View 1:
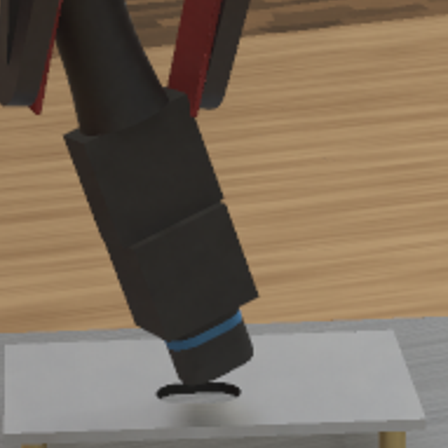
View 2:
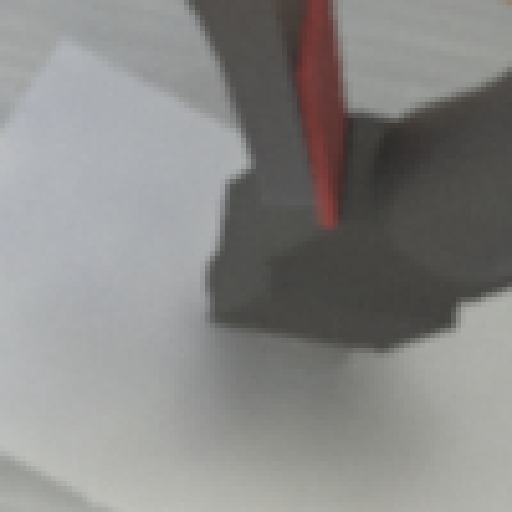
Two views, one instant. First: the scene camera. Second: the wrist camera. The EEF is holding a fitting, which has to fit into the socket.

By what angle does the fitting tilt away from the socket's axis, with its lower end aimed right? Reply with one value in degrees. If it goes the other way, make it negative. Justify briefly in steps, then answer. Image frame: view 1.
Lower end at (217, 366)
50 mm back along its center line: (131, 134)
If it were straight, that would be at (210, 117)
The difference has a component of 79.7 px left
At about 5.38 px/mm, that's 79.7 / 5.38 = 14.8 mm
Its rear end leans asin(14.8 / 50) = 17° that way, so its lower end points right
So: 17

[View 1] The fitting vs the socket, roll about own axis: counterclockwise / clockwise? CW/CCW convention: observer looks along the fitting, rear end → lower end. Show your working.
Across its lower end, its midline runs from (184, 383) to (250, 350)
Matched to the socket, that would run from (181, 378) to (254, 354)
So it's rolled about 23° counterclockwise
So: Counterclockwise
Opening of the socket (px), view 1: (198, 392)
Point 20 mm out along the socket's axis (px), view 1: (195, 295)
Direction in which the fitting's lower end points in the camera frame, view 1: [0.36, 0.89, 0.27]
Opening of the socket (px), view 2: (295, 315)
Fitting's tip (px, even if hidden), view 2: (269, 286)
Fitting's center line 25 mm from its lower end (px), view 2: (347, 248)
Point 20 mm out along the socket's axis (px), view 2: (307, 262)
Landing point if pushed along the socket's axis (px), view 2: (266, 300)
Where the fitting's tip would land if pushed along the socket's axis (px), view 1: (218, 392)

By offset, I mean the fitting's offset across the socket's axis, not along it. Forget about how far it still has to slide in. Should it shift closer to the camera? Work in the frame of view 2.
Yes

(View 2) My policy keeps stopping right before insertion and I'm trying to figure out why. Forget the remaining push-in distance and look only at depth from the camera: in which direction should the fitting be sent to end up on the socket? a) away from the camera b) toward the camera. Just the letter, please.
b
